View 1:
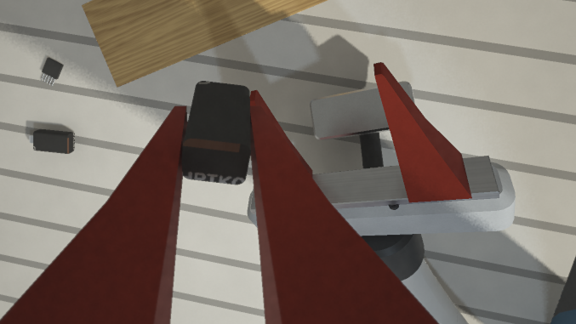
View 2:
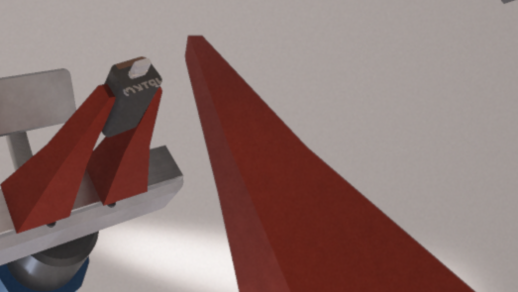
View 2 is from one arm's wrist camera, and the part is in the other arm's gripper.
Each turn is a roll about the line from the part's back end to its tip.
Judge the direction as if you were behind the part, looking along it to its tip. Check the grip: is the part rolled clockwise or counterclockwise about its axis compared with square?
clockwise

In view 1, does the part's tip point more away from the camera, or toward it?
away
